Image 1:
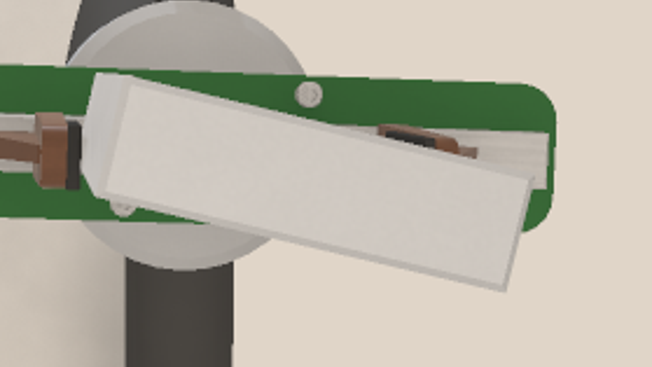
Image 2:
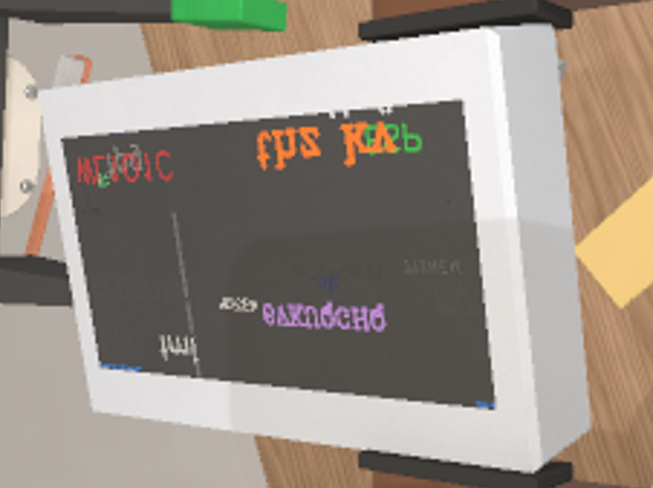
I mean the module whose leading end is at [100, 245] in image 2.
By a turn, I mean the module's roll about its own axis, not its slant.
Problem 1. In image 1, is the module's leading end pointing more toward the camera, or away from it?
toward

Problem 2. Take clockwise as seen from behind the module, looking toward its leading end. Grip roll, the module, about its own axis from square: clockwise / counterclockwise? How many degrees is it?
counterclockwise, 11°

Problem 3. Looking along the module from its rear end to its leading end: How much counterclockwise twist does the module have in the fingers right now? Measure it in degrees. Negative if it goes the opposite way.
11

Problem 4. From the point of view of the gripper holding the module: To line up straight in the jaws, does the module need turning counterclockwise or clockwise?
clockwise
